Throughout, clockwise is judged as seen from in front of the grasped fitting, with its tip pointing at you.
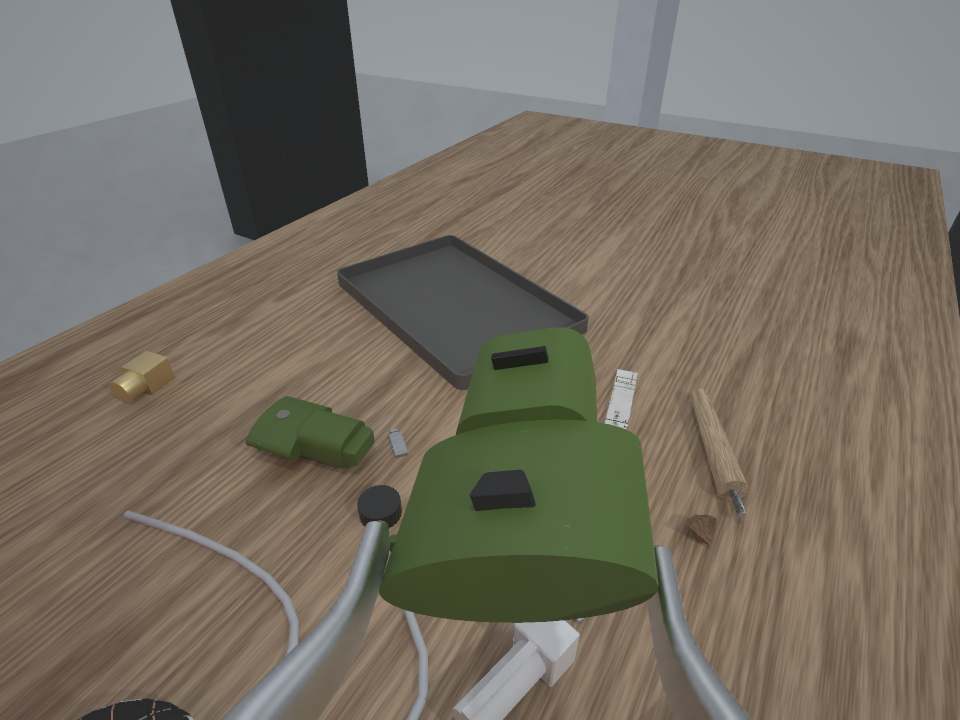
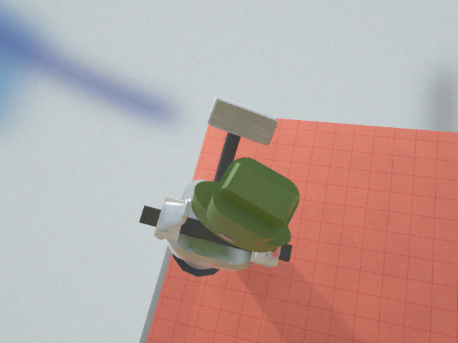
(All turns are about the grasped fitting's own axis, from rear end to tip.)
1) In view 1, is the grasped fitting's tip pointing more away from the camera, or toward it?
Away
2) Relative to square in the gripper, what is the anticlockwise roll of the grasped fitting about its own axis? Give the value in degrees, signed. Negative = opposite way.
-16
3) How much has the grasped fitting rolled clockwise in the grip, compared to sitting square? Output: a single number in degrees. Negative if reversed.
16
